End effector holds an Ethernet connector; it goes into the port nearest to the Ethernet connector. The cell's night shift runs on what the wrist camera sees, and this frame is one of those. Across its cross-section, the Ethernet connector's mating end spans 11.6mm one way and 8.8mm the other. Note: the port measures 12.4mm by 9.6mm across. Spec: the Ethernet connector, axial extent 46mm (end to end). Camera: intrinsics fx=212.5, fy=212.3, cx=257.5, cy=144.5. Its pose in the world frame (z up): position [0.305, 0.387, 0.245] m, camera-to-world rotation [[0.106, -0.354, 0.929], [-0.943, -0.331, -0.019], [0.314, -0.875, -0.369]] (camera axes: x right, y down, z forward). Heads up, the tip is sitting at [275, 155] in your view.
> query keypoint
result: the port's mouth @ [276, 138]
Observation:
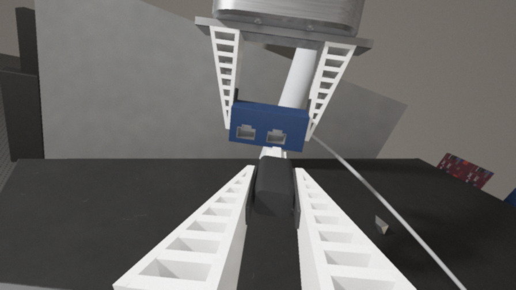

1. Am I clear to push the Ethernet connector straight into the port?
Yes. It's lined up and straight, so slide it straight in.
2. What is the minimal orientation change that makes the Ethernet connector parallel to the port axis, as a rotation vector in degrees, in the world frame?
[0, 0, 0]
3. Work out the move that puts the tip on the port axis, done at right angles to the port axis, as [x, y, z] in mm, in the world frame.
[0.0, 0.0, 0.0]
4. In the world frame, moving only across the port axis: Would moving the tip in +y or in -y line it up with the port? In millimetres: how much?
0.0 mm
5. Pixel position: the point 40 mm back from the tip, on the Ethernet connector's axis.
[273, 195]
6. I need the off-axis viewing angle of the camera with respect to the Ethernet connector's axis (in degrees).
26°
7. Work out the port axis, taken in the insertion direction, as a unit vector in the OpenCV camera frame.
[0.10, -0.39, 0.91]
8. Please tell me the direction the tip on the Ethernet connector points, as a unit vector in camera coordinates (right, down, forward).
[0.10, -0.40, 0.91]
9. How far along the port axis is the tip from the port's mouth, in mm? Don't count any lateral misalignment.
28.6 mm
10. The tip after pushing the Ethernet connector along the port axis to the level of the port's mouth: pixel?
[276, 138]
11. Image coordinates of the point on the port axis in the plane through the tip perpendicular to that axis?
[275, 155]
